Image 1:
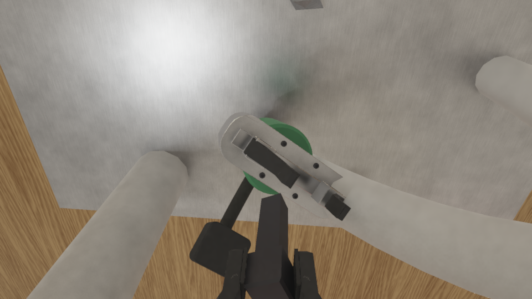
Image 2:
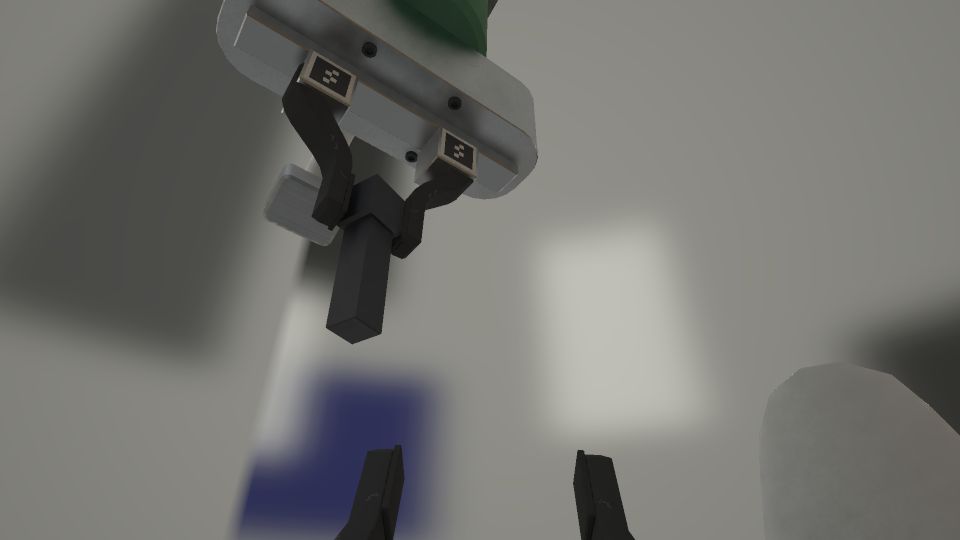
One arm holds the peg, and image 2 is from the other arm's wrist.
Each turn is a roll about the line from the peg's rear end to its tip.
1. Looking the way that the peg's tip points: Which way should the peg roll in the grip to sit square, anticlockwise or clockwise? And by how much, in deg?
23° clockwise
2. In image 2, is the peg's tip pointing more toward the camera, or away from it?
Toward
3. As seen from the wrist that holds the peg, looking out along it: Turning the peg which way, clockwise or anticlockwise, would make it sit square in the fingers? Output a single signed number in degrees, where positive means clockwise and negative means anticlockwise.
23
